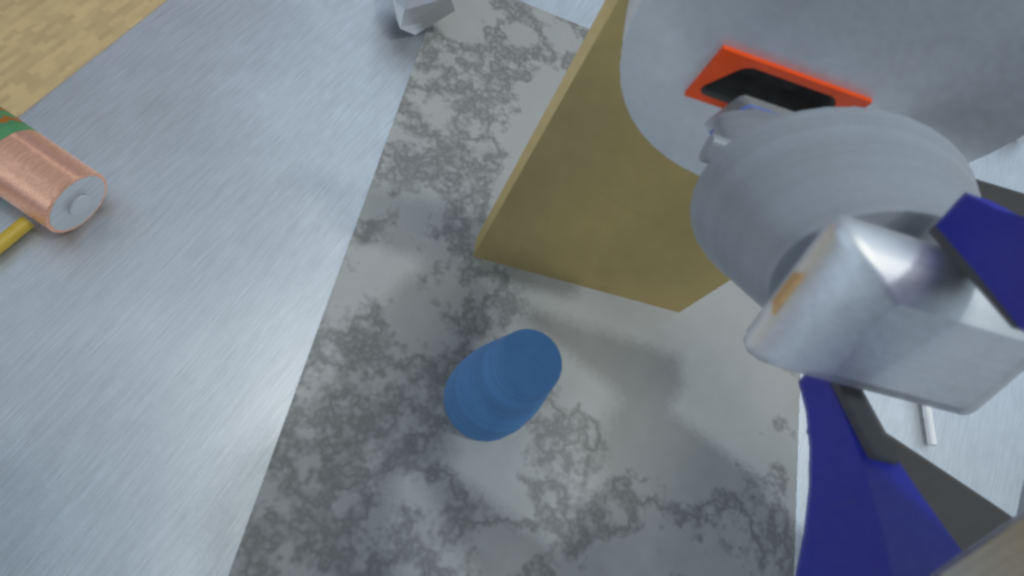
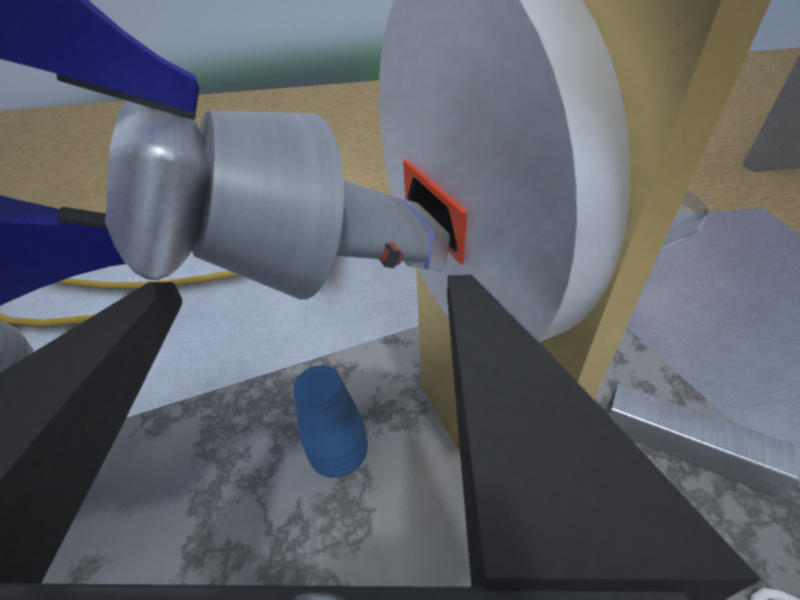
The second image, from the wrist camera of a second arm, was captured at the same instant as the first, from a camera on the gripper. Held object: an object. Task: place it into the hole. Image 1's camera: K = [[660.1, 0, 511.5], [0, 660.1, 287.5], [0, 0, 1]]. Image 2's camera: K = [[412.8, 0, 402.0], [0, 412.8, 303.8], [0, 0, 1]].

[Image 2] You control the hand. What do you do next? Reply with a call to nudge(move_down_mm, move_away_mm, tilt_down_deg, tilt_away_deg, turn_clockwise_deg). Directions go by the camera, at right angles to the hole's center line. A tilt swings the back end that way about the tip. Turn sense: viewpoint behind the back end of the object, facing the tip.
nudge(-6.4, -1.1, 23, 17, 0)
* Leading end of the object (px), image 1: (770, 124)
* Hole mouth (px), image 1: (776, 98)
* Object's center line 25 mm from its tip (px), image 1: (805, 175)
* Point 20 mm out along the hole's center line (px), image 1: (776, 169)
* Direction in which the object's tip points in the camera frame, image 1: [0.00, -0.63, 0.78]
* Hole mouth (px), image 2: (430, 209)
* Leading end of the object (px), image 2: (427, 232)
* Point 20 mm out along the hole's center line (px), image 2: (369, 226)
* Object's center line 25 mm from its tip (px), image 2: (355, 216)
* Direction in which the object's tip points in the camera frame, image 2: [0.83, 0.07, 0.55]
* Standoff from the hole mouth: 2.4 mm
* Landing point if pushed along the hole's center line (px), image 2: (434, 229)
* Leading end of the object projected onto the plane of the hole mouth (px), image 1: (770, 116)
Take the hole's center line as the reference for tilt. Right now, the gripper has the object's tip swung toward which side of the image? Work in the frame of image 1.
Left
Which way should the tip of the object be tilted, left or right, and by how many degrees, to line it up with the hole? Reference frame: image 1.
Right, 16 degrees
